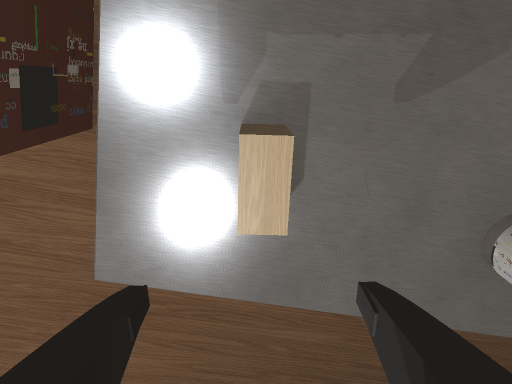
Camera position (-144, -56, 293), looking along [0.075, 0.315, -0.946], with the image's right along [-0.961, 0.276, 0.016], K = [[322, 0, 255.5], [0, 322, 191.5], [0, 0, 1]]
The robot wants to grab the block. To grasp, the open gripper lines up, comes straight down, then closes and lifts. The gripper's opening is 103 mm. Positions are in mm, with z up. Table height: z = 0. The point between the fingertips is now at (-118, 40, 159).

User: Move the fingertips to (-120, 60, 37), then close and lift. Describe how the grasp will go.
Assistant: It's held firmly, and lifts cleanly.

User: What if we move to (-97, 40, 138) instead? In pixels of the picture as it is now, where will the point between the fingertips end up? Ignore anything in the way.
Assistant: (216, 279)

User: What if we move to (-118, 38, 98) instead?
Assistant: (251, 235)

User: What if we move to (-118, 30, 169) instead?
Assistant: (247, 291)

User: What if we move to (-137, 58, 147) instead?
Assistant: (297, 299)
